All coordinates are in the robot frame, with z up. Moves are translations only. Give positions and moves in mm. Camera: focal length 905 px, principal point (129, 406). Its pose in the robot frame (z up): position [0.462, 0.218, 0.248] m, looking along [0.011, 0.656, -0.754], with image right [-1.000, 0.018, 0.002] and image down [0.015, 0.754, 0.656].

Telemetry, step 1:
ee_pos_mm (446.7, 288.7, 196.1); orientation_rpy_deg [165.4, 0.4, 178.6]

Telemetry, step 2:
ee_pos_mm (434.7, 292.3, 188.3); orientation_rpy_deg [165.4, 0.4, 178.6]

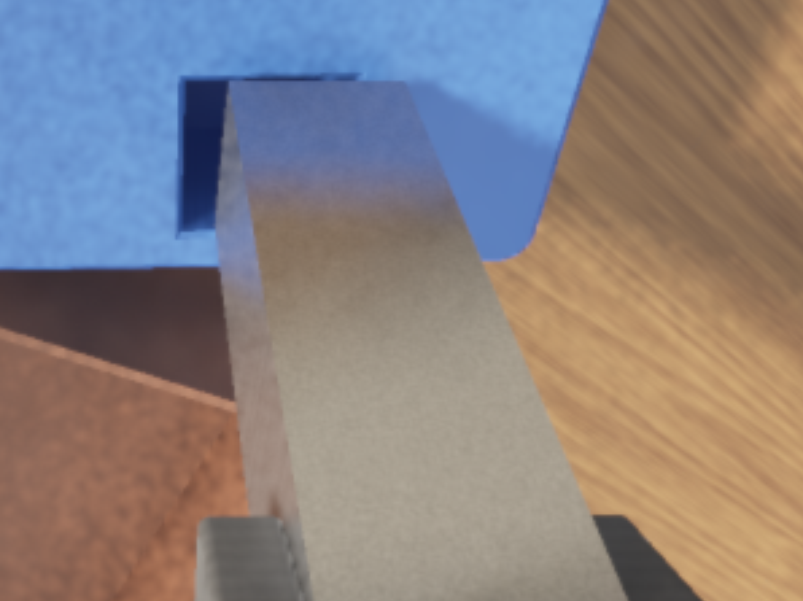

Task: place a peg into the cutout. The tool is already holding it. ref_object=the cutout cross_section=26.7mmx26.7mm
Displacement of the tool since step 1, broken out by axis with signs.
(-12.0, 3.6, -7.8)
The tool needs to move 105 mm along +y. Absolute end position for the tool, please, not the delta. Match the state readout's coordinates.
(434.7, 397.3, 188.3)
